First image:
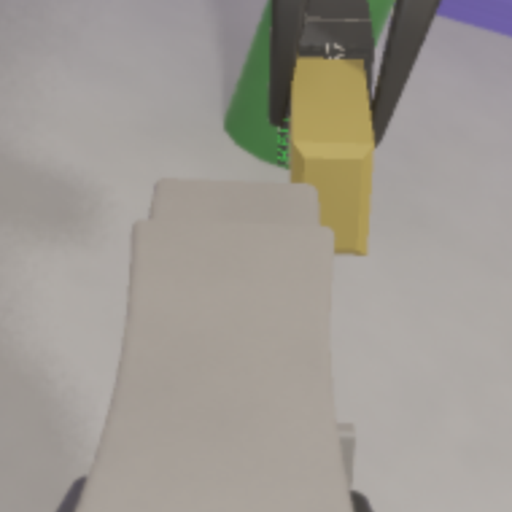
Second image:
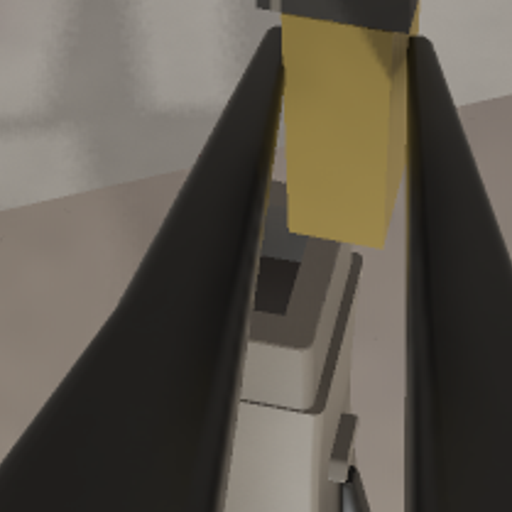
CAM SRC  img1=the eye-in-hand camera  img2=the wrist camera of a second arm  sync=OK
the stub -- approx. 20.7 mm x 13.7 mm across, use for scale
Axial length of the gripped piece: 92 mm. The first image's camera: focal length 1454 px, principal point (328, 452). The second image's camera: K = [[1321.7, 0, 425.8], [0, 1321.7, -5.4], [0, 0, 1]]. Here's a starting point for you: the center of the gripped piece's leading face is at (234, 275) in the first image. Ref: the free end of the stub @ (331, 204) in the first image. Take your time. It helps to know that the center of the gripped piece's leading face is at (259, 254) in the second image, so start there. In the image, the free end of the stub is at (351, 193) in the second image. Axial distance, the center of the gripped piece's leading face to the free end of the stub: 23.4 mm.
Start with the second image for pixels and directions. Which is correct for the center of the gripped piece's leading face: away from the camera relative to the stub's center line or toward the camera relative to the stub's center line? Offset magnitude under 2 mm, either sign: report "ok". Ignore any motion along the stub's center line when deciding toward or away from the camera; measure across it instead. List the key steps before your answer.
The second image: leading end at (259, 254), stub at (351, 193)
The first image: leading end at (234, 275), stub at (331, 204)
Let g be the gap along the axis, d the offset away from the second image's camera, and s the offset to the right in the second image
s ≈ -14.6 mm
In the second image it looks 10.1 mm out along the axis: 0.62 g - 0.78 d - 0.05 s = 10.1
In the first image it looks 10.1 mm out along the axis: 0.41 g + 0.85 d + 0.33 s = 10.1
Solving: g = 23.1 mm, d = 6.4 mm
Answer: away
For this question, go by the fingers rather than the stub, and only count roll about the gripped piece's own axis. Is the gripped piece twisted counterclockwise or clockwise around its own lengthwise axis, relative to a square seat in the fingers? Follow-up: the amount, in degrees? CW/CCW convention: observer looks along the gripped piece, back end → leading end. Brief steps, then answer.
Across its leading end, its midline runs from (184, 241) to (334, 267)
Square in the fingers, that would run from (184, 243) to (334, 265)
So it's rolled about 2° counterclockwise
Answer: counterclockwise, 2°
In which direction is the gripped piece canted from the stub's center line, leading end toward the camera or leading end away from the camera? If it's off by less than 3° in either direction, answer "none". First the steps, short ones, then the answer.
Leading end at (259, 254)
50 mm back along its center line: (268, 417)
If it were straight, that would be at (268, 411)
The difference has a component of 5.4 px toward the camera
At about 4.85 px/mm, that's 5.4 / 4.85 = 1.1 mm
Its back end leans asin(1.1 / 50) = 1° that way, so its leading end points away from the camera
Answer: none
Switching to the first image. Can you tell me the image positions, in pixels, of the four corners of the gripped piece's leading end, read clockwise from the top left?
(153, 176), (318, 183), (308, 367), (155, 362)
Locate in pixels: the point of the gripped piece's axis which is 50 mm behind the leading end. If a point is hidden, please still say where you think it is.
(224, 443)
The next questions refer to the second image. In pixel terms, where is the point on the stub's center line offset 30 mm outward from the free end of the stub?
(349, 307)
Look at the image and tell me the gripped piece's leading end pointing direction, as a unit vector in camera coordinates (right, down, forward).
[0.05, -0.74, -0.67]
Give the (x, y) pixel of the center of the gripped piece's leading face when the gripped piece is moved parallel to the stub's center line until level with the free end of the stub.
(253, 162)
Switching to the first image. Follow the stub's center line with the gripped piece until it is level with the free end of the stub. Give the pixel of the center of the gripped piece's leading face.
(238, 214)
